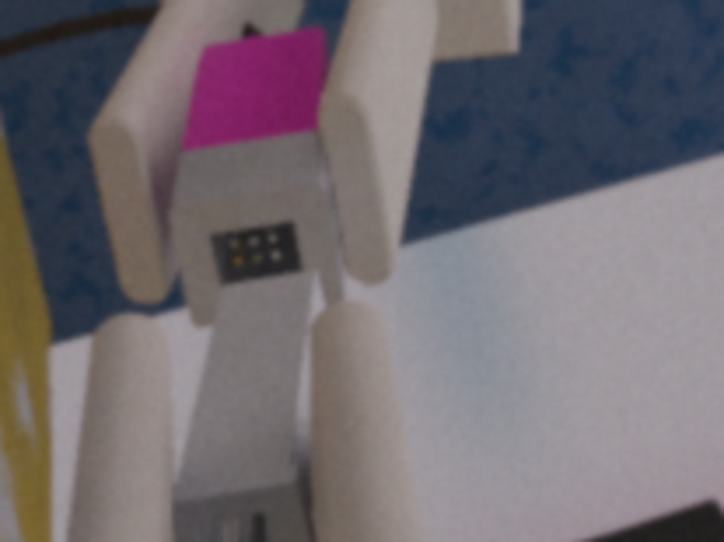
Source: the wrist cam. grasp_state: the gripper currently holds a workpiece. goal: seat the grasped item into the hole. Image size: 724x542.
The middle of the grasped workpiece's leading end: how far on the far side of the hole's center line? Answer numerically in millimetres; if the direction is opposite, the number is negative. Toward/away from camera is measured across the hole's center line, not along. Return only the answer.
-10

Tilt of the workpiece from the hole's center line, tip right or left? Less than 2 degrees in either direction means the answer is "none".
right

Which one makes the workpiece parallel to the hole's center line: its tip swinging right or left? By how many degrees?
4 degrees left

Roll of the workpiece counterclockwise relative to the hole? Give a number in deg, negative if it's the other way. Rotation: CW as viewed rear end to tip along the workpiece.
3

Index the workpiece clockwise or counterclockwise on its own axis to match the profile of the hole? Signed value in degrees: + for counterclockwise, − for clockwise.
-3

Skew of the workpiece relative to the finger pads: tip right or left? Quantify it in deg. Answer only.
8 degrees right

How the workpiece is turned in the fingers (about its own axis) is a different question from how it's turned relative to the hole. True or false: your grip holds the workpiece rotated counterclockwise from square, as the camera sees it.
True

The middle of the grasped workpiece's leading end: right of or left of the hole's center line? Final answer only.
right

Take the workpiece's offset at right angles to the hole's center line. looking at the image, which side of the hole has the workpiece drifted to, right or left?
right
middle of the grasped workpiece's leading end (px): (277, 308)
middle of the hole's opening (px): (257, 257)
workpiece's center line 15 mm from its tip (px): (259, 414)
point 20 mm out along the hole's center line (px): (249, 370)
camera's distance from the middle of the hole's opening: 17.6 cm
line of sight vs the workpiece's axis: 33 degrees

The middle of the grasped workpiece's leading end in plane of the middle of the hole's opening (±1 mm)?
no
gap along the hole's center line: 25 mm
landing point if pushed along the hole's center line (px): (283, 174)
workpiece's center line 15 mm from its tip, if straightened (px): (272, 413)
